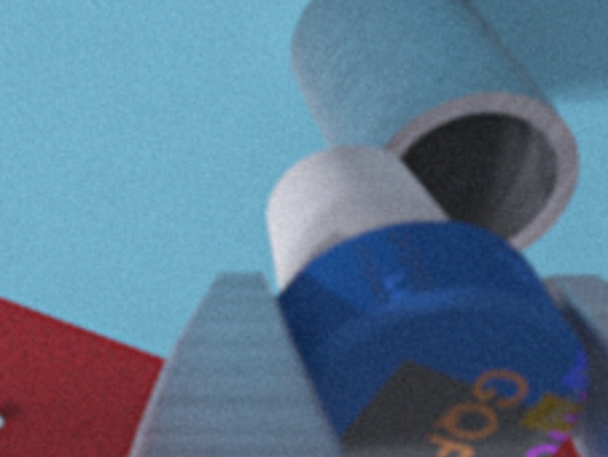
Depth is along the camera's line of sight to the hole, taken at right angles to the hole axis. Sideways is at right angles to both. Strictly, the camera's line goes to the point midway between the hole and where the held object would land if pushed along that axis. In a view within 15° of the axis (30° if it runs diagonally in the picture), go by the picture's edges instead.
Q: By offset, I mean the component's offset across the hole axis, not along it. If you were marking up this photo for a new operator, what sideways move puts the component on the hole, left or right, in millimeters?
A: Right, 10.6 mm
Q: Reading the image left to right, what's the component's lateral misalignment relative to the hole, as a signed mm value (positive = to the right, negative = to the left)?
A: -10.6 mm
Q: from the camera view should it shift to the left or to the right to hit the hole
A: to the right
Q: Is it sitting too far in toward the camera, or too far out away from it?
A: Too far in toward the camera
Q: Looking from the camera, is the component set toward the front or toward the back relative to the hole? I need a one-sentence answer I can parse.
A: It is set toward the front.
